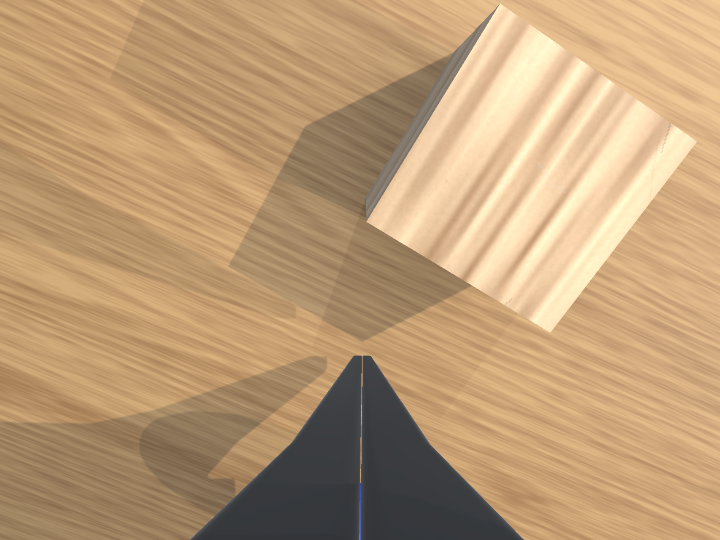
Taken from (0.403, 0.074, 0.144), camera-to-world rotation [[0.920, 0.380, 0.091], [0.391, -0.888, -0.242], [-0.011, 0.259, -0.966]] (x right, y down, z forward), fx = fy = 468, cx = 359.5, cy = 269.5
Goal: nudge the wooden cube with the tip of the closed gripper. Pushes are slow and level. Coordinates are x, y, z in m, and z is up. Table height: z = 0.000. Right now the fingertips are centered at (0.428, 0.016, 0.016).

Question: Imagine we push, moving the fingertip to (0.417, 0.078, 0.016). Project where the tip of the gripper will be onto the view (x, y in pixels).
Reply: (418, 152)

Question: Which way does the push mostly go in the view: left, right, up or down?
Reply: up

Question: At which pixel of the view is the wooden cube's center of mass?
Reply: (495, 175)

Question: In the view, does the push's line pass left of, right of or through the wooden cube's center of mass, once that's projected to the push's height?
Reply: Left of it

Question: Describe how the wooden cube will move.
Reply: It slides, and turns clockwise by about 35° (seen from above).

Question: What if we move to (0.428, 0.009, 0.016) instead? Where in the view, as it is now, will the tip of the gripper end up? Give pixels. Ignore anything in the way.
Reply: (353, 381)
